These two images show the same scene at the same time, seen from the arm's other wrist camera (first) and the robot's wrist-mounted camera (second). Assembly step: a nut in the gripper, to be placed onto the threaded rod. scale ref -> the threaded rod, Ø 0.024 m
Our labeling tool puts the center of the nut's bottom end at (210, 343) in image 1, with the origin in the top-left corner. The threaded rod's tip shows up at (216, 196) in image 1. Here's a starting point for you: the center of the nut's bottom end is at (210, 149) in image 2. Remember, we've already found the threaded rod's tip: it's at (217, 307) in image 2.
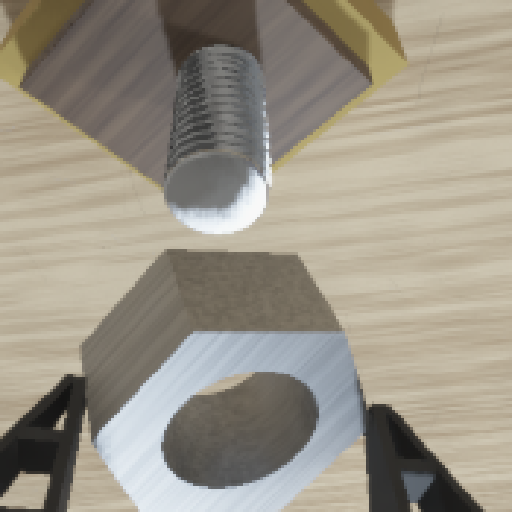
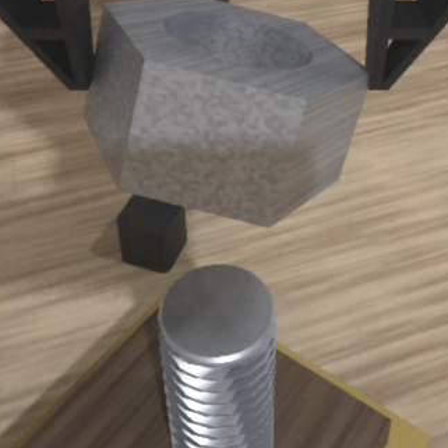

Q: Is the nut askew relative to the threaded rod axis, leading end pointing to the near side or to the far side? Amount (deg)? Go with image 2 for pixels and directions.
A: 11° to the near side
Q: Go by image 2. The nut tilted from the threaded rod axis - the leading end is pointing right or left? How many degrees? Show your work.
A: Leading end at (210, 149)
20 mm back along its center line: (238, 40)
If it were straight, that would be at (206, 47)
The difference has a component of 33.0 px right
At about 6.38 px/mm, that's 33.0 / 6.38 = 5.2 mm
Its back end leans asin(5.2 / 20) = 15° that way, so its leading end points left
Answer: 15° left
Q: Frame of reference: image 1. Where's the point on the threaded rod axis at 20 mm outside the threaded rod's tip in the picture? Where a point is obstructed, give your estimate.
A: (213, 262)
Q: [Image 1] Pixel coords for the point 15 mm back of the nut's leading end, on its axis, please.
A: (232, 406)
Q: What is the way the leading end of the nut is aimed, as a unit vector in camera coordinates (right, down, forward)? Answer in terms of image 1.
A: [-0.27, -0.52, 0.81]
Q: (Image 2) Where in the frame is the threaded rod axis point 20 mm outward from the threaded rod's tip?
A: (213, 234)
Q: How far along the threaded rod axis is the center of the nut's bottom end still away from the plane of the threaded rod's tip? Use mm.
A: 39.8 mm
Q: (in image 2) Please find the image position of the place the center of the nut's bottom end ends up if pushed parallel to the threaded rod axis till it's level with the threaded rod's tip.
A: (217, 307)
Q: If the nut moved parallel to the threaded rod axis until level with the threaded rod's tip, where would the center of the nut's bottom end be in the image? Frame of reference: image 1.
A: (216, 196)
